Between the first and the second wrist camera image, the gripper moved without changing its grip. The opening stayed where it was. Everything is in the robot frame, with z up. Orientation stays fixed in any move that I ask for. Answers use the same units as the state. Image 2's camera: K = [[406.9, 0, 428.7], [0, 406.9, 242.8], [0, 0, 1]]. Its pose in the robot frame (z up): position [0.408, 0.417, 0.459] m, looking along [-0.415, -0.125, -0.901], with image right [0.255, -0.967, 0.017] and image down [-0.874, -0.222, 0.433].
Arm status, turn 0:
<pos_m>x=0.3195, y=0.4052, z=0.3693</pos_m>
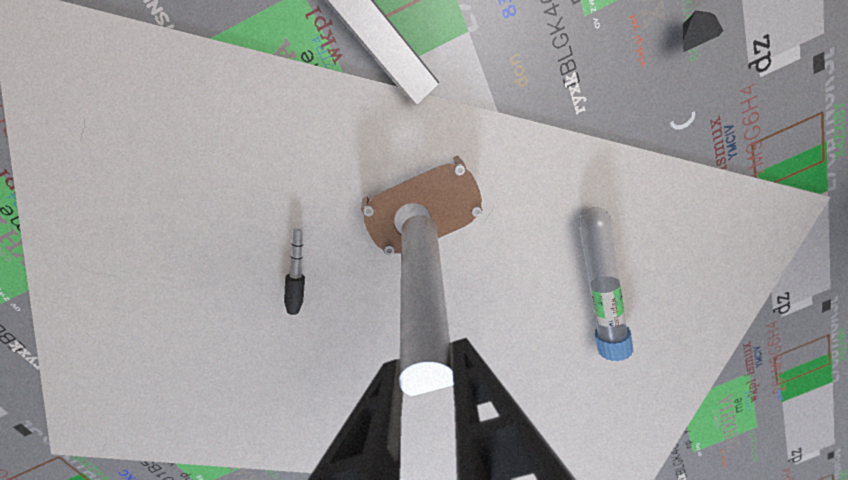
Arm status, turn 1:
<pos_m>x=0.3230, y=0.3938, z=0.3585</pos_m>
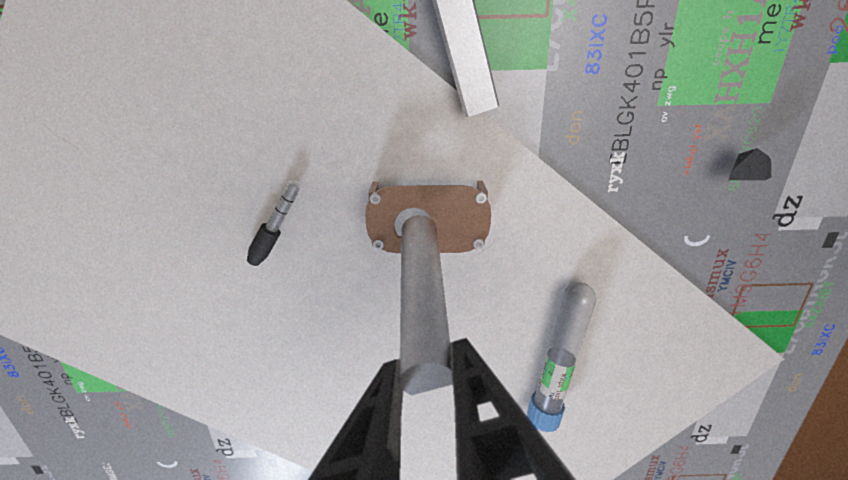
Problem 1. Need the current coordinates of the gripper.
x=0.3230, y=0.3938, z=0.3585

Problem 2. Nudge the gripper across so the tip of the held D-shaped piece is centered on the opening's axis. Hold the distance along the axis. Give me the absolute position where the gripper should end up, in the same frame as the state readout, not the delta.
x=0.3201, y=0.3959, z=0.3585
